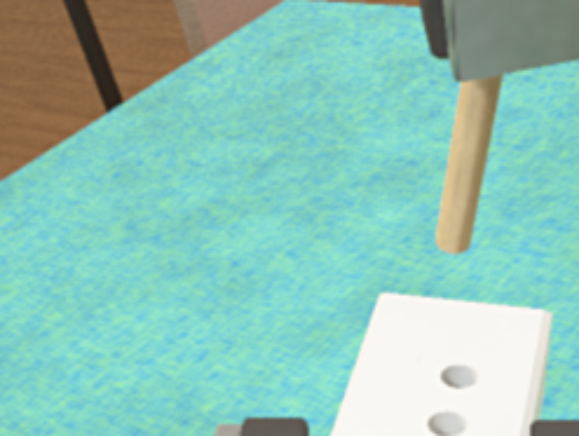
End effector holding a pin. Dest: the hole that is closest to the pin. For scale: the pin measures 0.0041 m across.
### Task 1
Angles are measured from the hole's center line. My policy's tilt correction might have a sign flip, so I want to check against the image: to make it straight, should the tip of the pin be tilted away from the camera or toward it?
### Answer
The tip should be tilted toward the camera.
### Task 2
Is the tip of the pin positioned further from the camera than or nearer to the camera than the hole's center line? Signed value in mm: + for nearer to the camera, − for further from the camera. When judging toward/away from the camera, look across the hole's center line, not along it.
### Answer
1
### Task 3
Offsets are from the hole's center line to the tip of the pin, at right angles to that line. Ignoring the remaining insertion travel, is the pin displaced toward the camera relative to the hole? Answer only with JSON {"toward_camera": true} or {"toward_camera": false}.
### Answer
{"toward_camera": true}
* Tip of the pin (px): (453, 241)
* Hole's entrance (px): (459, 376)
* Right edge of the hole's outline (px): (478, 376)
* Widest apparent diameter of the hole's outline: 39 px
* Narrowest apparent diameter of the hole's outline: 25 px
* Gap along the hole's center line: 21 mm
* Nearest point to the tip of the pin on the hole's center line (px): (464, 237)
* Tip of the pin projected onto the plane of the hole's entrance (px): (448, 380)
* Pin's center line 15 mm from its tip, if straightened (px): (456, 119)
